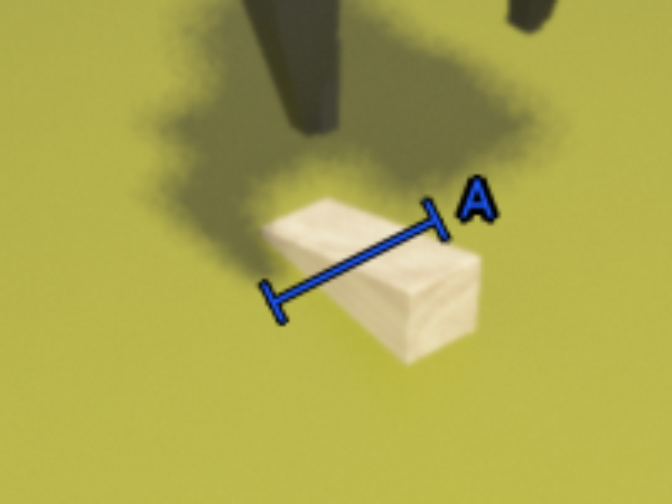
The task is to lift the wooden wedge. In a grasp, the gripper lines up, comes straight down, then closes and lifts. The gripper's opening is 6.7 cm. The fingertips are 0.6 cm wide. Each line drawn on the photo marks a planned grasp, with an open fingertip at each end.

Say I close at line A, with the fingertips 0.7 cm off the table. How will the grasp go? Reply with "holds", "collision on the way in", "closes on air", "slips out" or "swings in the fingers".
holds
